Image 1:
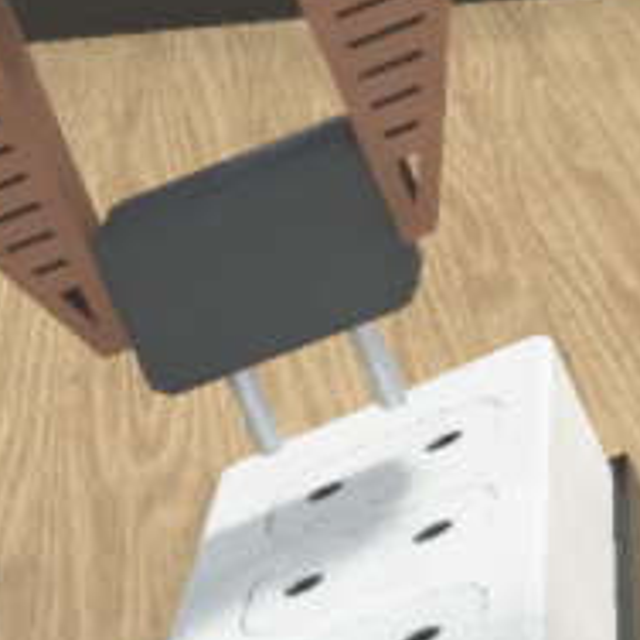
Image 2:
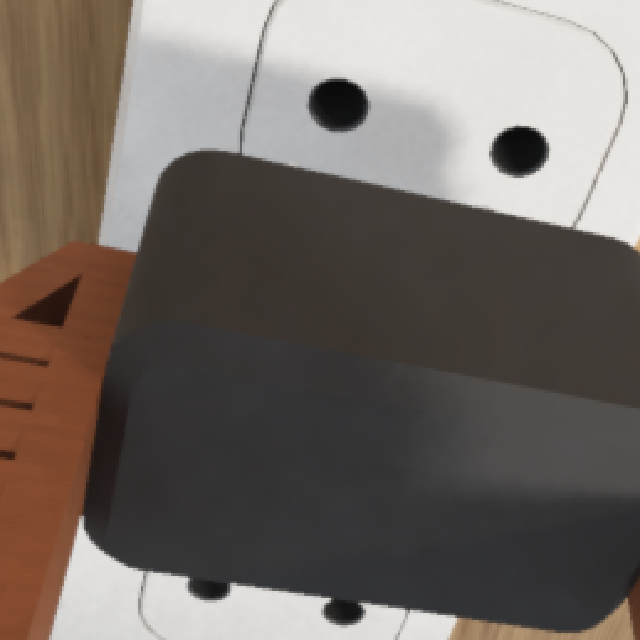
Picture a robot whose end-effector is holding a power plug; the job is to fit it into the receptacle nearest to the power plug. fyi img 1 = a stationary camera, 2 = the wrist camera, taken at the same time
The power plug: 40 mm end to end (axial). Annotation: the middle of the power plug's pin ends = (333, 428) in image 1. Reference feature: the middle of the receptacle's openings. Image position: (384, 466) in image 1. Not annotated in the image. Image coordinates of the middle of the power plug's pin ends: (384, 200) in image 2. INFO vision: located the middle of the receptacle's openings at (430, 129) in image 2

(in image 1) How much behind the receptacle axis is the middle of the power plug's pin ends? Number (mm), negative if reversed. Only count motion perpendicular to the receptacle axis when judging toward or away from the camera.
-3.2
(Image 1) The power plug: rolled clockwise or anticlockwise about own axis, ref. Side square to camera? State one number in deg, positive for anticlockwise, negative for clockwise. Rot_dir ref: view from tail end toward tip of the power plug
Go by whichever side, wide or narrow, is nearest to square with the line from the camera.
-11
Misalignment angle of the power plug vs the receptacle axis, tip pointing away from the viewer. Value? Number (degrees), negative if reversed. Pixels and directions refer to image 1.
1
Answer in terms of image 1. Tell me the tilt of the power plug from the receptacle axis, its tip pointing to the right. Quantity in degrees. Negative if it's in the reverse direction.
-2
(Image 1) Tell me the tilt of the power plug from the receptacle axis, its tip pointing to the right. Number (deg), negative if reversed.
-2
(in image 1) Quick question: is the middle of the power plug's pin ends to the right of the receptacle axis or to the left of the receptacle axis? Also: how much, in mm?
4.1 mm left
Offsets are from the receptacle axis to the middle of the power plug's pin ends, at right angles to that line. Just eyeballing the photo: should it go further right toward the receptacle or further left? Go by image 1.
It should go further right.
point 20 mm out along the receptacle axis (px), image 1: (325, 344)
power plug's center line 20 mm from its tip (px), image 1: (279, 302)
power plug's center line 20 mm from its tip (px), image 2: (388, 331)
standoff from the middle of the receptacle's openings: 9.1 mm
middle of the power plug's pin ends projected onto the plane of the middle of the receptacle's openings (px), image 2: (387, 153)
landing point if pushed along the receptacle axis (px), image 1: (360, 484)
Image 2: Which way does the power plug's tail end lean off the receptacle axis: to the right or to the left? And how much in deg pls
2° right
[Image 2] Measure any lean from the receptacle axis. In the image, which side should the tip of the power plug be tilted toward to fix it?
Right
